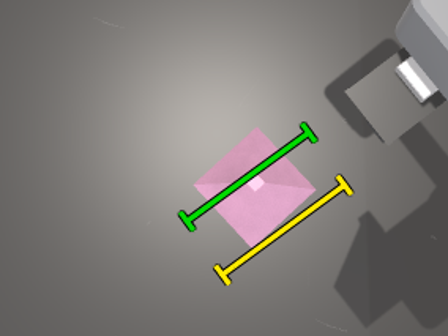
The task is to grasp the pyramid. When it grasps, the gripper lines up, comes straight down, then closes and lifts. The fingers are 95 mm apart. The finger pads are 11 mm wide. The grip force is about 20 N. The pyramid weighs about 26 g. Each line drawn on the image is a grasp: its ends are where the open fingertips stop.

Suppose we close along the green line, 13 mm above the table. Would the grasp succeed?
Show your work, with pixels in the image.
Open fingertips: (186, 221) and (308, 132)
Way in: clear.
The fingers overlap it by 10 mm from their tips.
They meet a corner or a slope.
That's too steep for friction to hold.
Answer: No.
